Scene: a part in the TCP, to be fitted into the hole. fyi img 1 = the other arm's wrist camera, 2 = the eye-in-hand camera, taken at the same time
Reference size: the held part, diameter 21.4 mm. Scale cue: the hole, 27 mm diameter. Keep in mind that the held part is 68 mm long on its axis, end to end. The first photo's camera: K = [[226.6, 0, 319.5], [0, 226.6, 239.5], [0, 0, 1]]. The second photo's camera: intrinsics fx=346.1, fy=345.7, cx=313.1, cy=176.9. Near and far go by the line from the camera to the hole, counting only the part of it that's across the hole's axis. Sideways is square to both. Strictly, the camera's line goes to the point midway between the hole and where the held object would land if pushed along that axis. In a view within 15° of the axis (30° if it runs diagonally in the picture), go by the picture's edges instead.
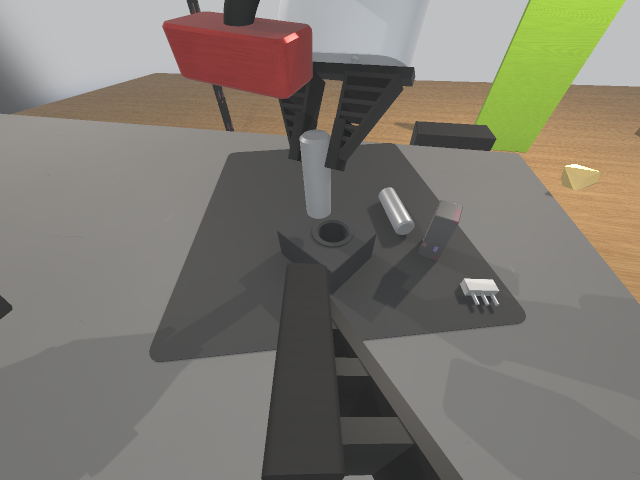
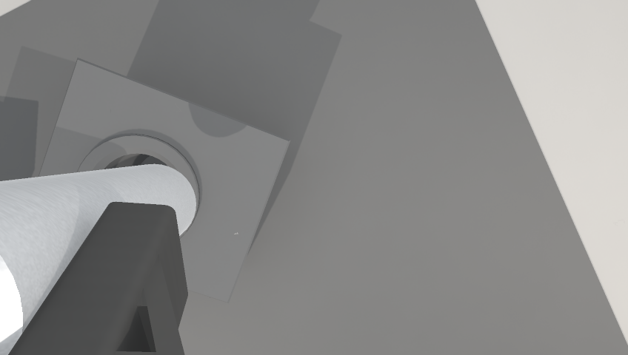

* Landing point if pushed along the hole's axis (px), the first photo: (319, 227)
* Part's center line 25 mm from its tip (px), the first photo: (317, 188)
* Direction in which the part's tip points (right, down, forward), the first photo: [0.04, 0.68, 0.73]
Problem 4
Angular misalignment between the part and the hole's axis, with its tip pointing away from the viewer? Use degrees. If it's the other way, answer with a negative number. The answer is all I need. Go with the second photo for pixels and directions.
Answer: +1
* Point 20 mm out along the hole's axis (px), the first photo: (333, 214)
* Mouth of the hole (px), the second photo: (136, 195)
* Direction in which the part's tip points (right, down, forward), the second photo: [-0.09, -0.08, 0.99]
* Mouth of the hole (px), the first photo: (332, 230)
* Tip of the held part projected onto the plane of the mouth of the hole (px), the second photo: (178, 192)
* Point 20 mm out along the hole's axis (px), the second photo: (104, 206)
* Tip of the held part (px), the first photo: (319, 212)
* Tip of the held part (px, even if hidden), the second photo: (157, 202)
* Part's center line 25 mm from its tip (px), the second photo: (114, 221)
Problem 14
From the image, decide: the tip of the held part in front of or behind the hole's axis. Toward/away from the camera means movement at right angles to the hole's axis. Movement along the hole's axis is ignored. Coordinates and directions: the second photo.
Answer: In front
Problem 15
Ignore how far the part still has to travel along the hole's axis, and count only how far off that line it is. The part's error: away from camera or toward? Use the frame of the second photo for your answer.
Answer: Toward the camera.
